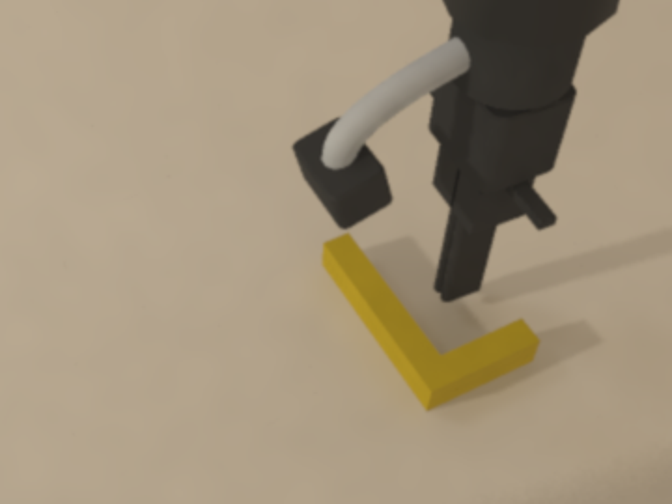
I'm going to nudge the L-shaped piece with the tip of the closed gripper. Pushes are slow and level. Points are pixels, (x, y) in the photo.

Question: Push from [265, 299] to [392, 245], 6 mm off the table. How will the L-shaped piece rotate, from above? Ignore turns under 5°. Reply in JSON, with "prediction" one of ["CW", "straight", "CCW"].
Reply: {"prediction": "CW"}
